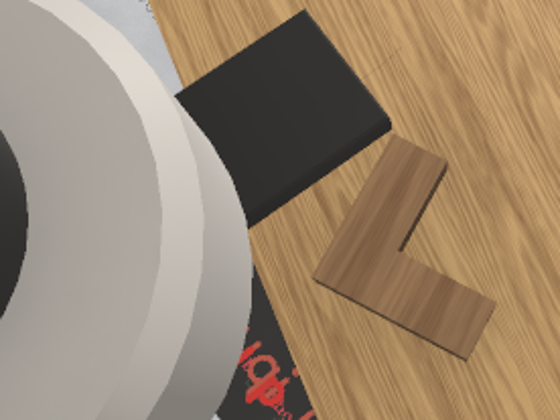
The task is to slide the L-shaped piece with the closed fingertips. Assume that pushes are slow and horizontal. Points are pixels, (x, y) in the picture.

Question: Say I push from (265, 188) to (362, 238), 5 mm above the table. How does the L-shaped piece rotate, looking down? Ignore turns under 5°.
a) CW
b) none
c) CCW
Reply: b
